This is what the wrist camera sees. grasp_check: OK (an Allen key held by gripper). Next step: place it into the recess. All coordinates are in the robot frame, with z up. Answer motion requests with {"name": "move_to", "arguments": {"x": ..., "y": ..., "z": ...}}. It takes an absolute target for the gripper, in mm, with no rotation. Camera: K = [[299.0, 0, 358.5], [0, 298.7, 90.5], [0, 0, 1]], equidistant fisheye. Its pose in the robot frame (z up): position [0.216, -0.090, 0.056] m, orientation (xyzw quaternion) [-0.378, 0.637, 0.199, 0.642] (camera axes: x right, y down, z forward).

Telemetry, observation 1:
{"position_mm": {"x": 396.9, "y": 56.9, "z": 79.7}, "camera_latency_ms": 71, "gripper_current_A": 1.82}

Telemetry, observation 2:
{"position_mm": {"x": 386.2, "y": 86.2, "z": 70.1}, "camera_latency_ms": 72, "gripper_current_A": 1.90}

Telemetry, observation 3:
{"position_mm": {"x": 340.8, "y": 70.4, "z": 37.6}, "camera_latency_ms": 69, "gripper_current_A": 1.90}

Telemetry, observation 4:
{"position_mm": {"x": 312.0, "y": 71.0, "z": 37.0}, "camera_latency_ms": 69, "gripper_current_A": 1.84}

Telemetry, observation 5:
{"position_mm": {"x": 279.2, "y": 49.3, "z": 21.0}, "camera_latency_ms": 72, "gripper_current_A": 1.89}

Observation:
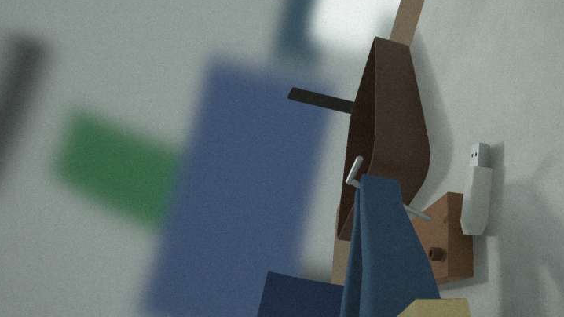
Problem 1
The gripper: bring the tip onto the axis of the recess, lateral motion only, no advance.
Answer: {"name": "move_to", "arguments": {"x": 261.0, "y": 49.5, "z": 21.0}}
